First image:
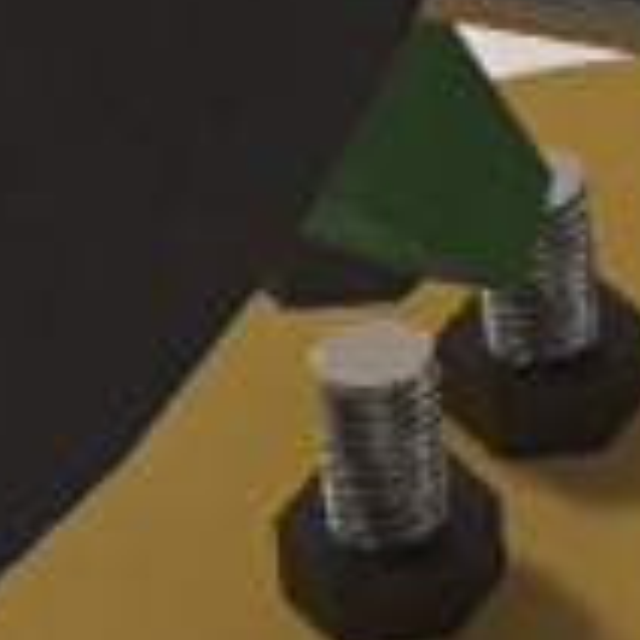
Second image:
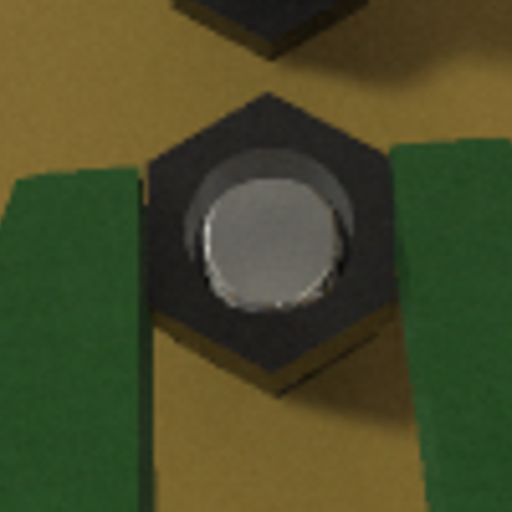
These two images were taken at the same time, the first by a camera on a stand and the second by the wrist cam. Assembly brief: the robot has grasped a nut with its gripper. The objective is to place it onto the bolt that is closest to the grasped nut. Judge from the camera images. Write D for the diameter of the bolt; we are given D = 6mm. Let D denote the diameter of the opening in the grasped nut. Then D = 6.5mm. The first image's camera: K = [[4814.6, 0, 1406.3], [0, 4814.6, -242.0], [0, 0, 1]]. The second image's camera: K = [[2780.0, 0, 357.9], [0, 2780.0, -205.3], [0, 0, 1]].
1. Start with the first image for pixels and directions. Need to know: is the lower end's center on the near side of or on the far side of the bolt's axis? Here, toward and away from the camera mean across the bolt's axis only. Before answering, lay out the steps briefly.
Lower end at (343, 257), bolt at (372, 352)
Gap along the axis ≈ 6.8 mm
Pushed straight on, it lands at (355, 373)
Its miss has a component of 18.7 px to the near side
Scale that way ≈ 12.16 px/mm
Offset = 18.7 / 12.16 = 1.5 mm
Final answer: near side

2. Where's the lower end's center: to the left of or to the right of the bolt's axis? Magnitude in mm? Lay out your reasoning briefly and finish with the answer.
Lower end at (343, 257), bolt at (372, 352)
Gap along the axis ≈ 6.8 mm
Pushed straight on, it lands at (355, 373)
Its miss has a component of 18.9 px left
Scale that way ≈ 21.27 px/mm
Offset = 18.9 / 21.27 = 0.9 mm
Final answer: left, 0.9 mm
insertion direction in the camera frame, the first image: [-0.02, 0.87, 0.49]
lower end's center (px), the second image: (272, 257)
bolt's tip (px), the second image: (271, 237)
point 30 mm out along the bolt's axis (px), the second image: (261, 103)
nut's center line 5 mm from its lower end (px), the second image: (270, 230)
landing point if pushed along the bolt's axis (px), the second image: (273, 279)
